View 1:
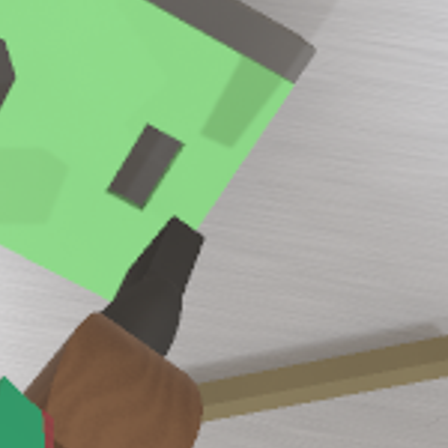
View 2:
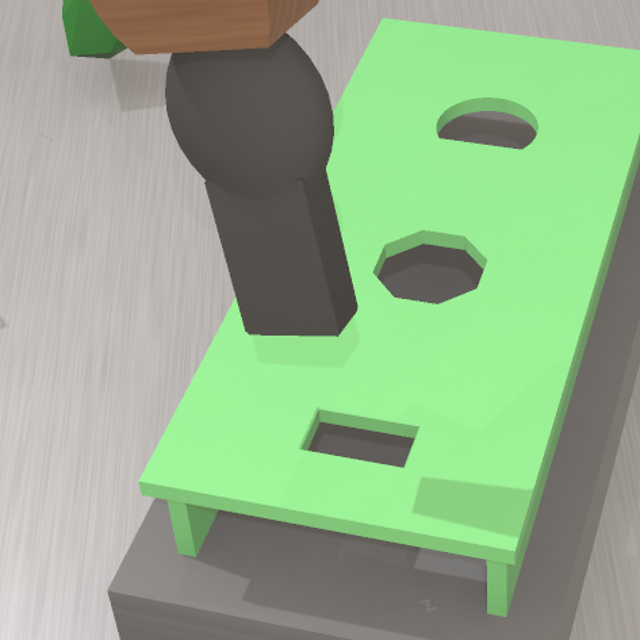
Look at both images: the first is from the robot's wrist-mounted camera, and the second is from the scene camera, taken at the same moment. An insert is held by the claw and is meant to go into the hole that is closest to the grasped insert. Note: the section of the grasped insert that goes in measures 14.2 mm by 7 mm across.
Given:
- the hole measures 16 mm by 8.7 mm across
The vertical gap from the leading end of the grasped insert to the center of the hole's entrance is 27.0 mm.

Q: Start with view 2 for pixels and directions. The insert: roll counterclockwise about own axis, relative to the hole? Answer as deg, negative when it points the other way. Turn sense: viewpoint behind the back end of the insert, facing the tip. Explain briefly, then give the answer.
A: Across its tip, its midline runs from (259, 323) to (347, 324)
Matched to the hole, that would run from (258, 324) to (348, 322)
So it's rolled about 4° clockwise
So: -4
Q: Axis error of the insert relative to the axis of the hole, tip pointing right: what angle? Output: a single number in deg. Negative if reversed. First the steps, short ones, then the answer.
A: Tip at (302, 323)
30 mm back along its center line: (251, 121)
If it were straight, that would be at (283, 145)
The difference has a component of 30.5 px left
At about 7.93 px/mm, that's 30.5 / 7.93 = 3.8 mm
Its back end leans asin(3.8 / 30) = 7° that way, so its tip points right
So: 7
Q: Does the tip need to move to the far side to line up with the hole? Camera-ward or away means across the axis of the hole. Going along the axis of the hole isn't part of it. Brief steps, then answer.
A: View 2: tip at (302, 323), hole at (360, 436)
View 1: tip at (166, 251), hole at (144, 168)
Let g be the gap along the axis, d the offset away from view 2's camera, and s the offset to the right in view 2
s ≈ -6.7 mm
In view 2 it looks 16.1 mm out along the axis: 0.69 g + 0.72 d + 0.01 s = 16.1
In view 1 it looks 0.9 mm across the axis (right is positive): -0.93 d + 0.36 s = 0.9
Solving: g = 27.1 mm, d = -3.6 mm
So: Yes
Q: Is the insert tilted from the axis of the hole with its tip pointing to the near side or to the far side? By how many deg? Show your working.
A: If it were straight, the insert would be seen about 48° from end-on
It's seen about 63° from end-on
Its back end leans 63 - 48 = 15° to the far side, so its tip points to the near side
So: Near side, 15°
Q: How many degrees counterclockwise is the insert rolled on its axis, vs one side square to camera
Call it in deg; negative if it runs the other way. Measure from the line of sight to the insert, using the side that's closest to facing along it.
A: -31
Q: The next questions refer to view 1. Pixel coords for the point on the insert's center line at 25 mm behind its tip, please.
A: (135, 322)
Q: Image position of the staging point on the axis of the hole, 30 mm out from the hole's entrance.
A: (155, 221)
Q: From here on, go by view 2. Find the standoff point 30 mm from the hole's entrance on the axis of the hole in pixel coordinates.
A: (347, 286)
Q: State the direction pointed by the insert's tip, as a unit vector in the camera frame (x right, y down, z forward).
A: [0.17, 0.85, 0.50]
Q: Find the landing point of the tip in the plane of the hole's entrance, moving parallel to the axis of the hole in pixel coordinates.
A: (317, 457)
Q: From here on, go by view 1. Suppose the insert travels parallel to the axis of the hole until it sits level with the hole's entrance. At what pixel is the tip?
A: (156, 201)
